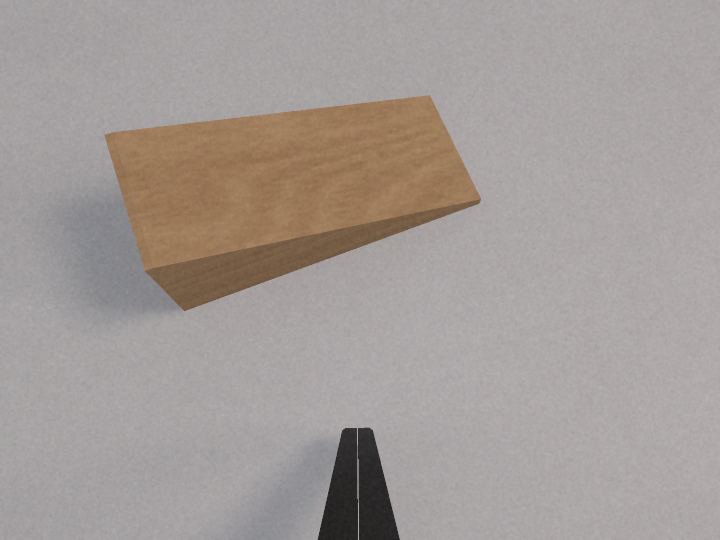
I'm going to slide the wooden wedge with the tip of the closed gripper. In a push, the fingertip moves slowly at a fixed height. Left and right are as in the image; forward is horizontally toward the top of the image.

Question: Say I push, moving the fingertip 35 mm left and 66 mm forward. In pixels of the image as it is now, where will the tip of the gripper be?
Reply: (227, 180)

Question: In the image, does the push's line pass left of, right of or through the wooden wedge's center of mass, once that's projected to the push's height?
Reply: Left of it

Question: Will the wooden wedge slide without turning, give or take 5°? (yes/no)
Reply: no
